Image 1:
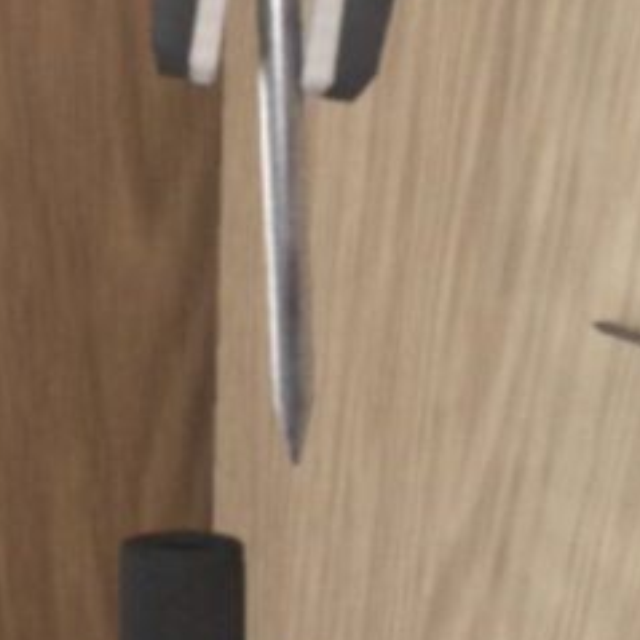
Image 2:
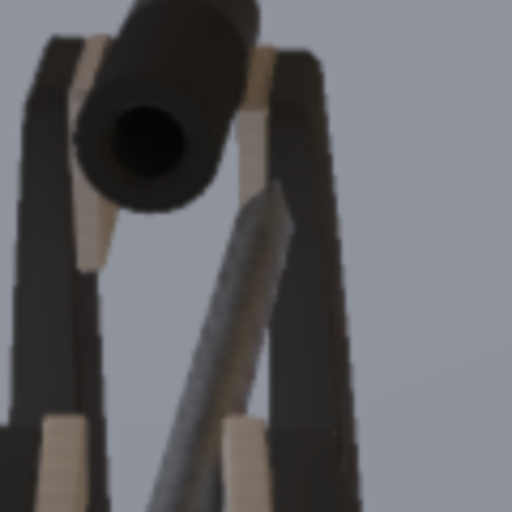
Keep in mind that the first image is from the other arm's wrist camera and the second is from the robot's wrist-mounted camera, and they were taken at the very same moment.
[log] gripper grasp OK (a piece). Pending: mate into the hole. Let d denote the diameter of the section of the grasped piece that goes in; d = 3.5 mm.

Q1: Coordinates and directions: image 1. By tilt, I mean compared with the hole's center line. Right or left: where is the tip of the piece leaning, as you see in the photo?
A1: right

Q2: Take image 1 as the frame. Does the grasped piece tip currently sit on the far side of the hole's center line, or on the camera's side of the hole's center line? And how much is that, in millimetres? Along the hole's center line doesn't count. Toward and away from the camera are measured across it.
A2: 1 mm to the far side

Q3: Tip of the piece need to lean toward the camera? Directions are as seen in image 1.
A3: Yes
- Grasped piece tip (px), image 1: (296, 464)
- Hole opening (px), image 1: (182, 541)
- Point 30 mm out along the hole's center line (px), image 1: (182, 166)
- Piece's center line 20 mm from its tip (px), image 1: (286, 216)
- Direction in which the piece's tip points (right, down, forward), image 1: [0.04, 1.00, 0.04]
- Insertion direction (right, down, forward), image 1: [0.00, 1.00, -0.06]
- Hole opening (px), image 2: (146, 145)
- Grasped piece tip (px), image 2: (275, 183)
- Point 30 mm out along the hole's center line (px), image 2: (61, 360)
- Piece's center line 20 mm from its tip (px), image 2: (225, 360)
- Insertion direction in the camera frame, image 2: [0.14, -0.17, 0.97]
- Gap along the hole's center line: 6 mm
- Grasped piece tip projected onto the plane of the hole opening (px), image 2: (283, 147)
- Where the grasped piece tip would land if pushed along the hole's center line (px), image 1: (296, 539)
